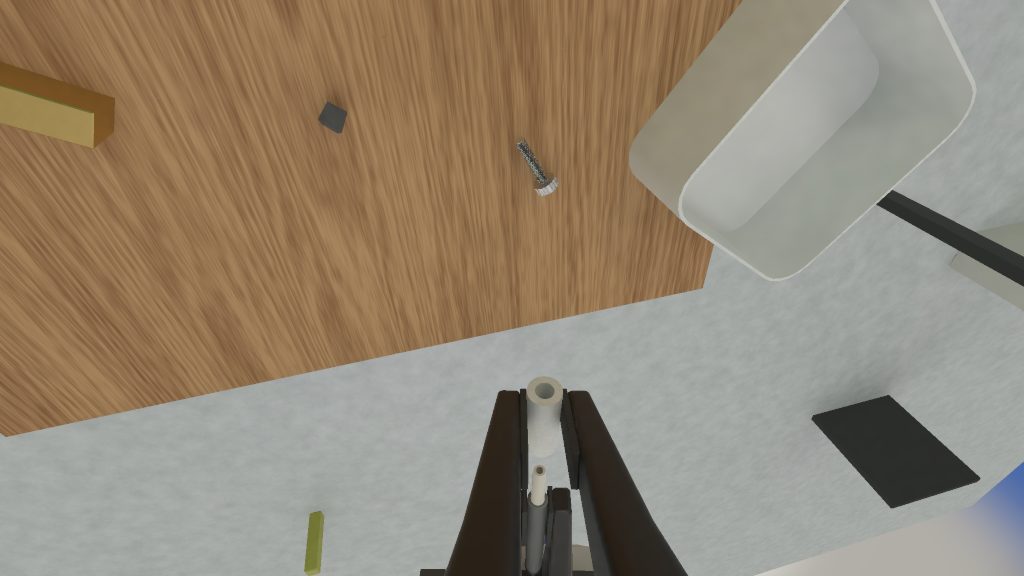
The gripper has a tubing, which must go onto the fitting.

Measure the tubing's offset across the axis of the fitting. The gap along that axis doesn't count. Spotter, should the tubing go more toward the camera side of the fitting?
Yes

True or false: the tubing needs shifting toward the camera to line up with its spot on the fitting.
True
